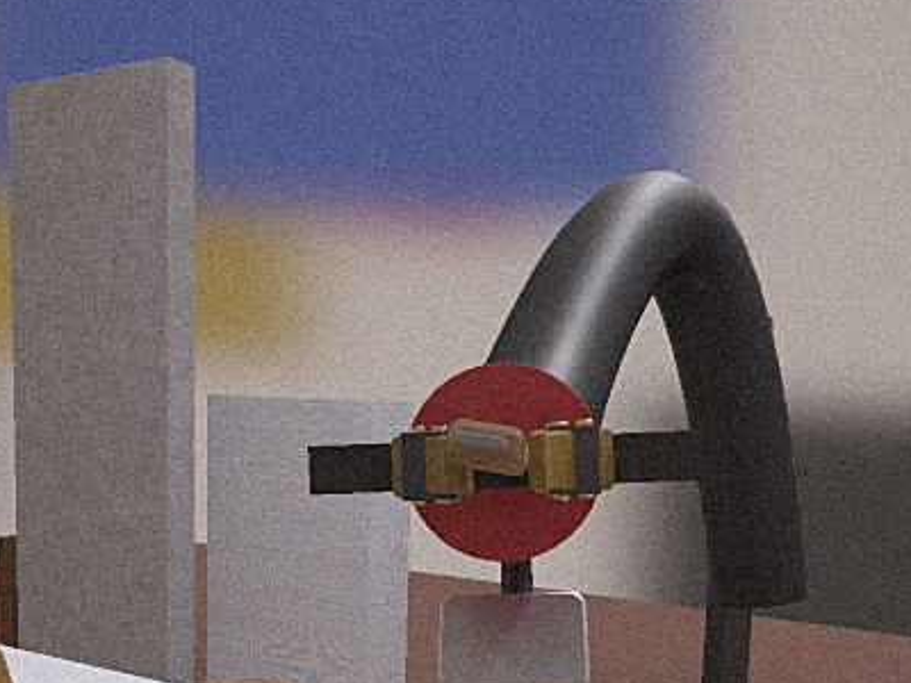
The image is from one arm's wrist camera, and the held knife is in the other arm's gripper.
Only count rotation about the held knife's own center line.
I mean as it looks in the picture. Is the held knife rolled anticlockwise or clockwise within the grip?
clockwise
